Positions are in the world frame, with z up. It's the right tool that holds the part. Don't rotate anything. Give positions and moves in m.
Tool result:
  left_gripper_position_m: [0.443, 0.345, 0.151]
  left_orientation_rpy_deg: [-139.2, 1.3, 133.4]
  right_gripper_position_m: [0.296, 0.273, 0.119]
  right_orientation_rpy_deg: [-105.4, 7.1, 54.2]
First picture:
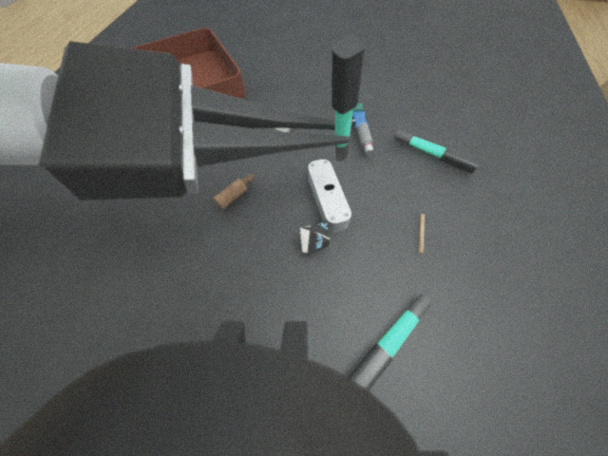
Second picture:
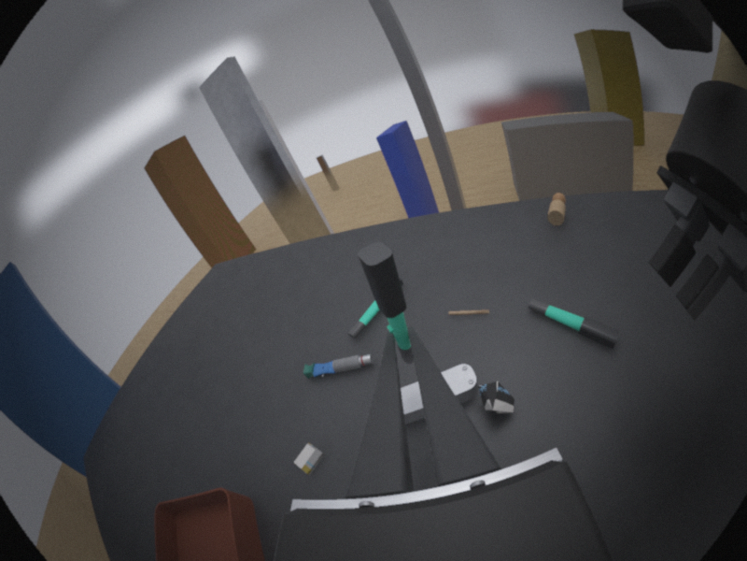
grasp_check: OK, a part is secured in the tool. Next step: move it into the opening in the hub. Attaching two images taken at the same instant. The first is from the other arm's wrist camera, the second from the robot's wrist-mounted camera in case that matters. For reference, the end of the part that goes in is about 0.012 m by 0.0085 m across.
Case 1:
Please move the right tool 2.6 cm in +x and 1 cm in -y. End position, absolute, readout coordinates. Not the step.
[0.322, 0.263, 0.119]
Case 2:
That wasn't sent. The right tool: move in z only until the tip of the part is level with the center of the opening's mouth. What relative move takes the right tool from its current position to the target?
[0.000, 0.000, -0.041]
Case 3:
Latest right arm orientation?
[-105.4, 7.1, 54.2]
